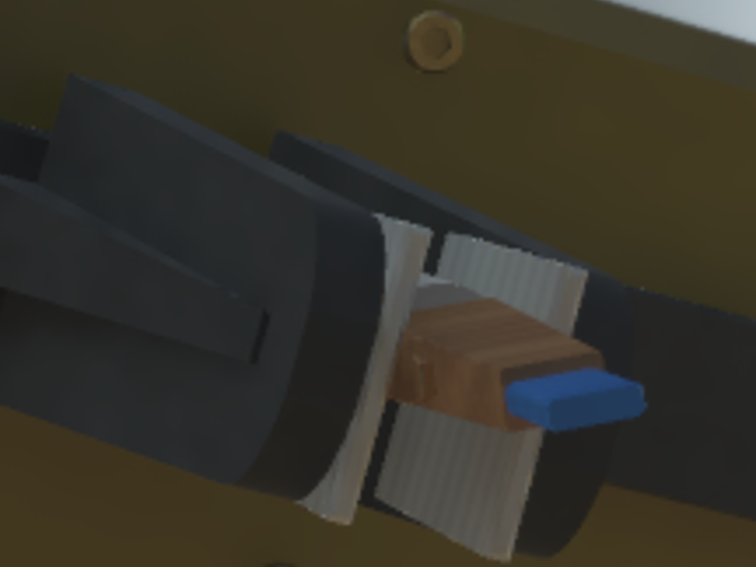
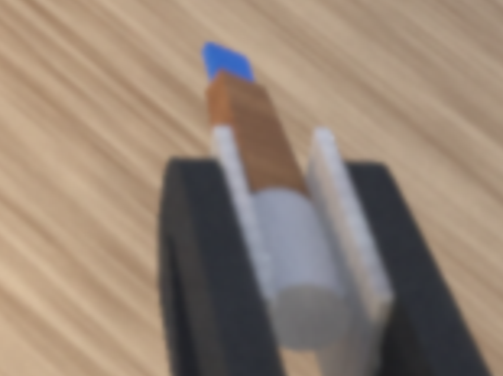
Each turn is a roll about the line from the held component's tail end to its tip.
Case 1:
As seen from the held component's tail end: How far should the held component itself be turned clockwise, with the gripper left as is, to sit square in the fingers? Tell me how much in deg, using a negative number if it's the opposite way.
-24
